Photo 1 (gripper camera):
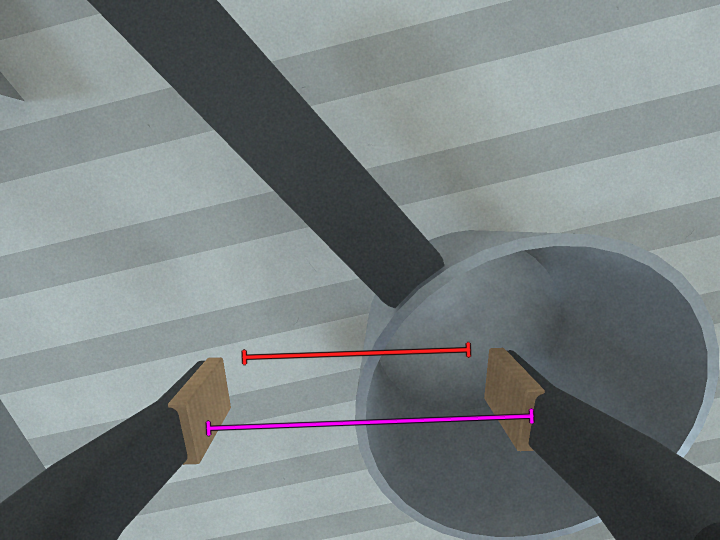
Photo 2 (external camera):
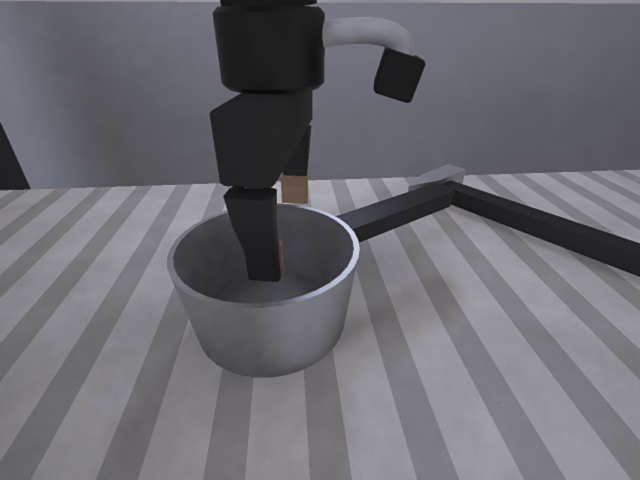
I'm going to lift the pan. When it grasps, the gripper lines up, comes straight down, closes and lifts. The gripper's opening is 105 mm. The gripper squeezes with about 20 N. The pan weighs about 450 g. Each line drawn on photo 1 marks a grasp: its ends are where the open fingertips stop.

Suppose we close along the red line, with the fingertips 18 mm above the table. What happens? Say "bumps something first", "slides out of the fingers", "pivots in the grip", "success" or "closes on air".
success
